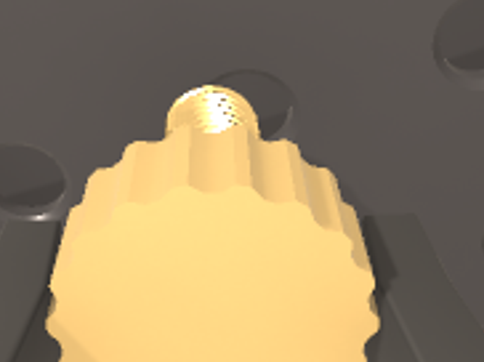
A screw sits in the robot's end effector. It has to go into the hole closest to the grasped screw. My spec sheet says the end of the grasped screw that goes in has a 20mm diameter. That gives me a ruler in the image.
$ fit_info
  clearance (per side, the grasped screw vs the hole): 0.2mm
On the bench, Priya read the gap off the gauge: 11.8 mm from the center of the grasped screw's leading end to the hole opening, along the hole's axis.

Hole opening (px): (246, 118)
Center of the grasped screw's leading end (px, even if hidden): (211, 127)
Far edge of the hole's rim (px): (246, 157)
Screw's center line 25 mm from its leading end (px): (212, 184)
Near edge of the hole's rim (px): (245, 77)
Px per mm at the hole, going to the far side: 3.9
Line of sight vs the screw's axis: 25°
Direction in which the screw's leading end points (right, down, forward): [0.00, -0.32, 0.95]
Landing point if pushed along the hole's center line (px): (212, 101)
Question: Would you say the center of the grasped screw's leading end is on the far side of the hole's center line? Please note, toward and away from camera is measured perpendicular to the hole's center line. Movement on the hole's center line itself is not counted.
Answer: No
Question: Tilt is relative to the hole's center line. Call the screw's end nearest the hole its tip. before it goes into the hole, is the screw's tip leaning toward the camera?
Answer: no
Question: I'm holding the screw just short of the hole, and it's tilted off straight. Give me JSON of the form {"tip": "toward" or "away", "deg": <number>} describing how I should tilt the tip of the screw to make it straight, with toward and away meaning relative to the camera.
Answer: {"tip": "toward", "deg": 3}
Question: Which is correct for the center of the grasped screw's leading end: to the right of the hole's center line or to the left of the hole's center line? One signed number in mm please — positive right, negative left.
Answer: -7.5
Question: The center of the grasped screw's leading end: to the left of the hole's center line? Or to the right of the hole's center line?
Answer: Left
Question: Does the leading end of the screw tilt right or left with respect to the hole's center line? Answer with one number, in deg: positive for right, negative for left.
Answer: -1
